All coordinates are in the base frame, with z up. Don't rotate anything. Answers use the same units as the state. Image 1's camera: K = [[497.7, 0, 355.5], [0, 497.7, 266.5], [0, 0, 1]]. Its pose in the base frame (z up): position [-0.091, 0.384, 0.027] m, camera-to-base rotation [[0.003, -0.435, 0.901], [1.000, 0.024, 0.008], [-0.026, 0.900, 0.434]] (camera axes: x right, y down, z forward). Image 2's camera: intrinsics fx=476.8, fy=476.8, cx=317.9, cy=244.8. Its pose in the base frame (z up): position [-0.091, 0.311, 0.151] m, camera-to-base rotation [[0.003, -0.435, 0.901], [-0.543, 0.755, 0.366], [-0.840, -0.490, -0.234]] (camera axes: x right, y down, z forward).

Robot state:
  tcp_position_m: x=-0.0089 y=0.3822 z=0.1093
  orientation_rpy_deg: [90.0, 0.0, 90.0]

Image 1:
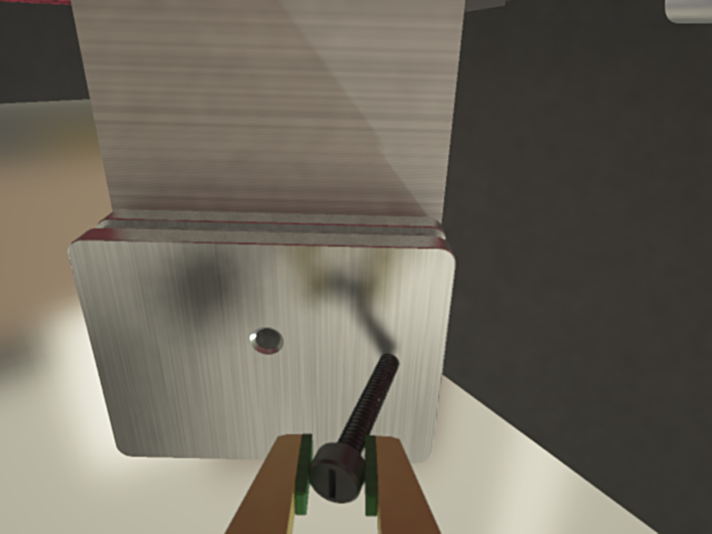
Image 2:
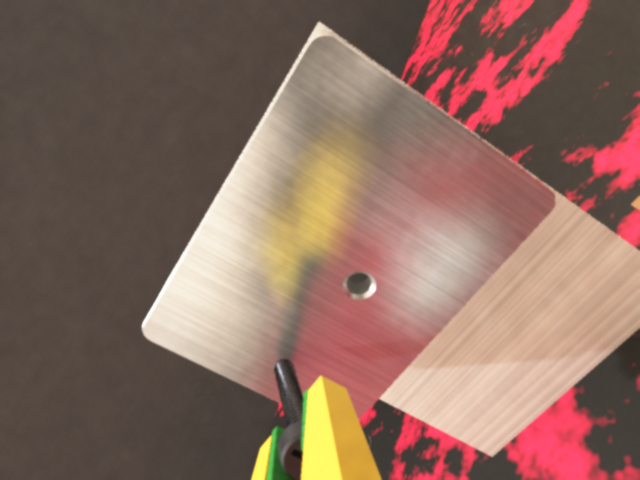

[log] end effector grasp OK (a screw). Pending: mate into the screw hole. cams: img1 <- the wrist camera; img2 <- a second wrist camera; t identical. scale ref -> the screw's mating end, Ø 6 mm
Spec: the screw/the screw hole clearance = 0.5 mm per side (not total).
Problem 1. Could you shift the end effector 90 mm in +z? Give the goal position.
x=-0.0089 y=0.3822 z=0.1993
